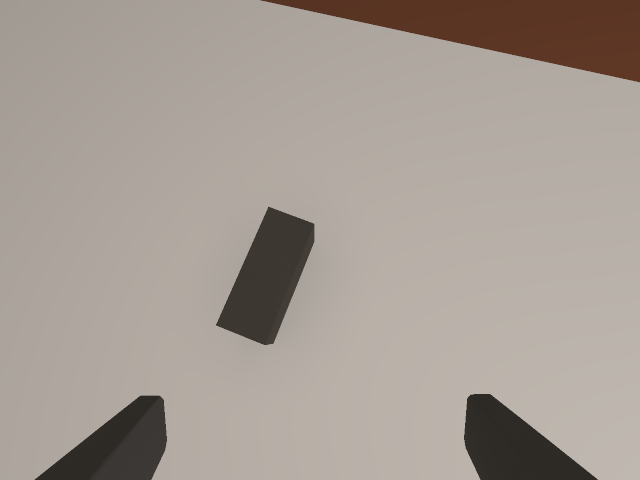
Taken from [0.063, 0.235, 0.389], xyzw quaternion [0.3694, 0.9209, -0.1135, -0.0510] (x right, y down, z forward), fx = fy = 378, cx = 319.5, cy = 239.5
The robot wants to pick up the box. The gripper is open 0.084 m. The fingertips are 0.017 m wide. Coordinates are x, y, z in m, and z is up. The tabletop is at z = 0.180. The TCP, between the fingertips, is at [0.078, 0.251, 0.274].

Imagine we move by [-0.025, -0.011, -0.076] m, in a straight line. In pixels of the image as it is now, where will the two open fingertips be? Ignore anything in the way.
[251, 330] and [422, 329]

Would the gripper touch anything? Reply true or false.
true

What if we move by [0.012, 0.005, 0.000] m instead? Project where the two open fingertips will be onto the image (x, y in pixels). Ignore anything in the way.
[143, 467] and [452, 465]

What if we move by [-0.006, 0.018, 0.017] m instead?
[203, 478] and [568, 475]
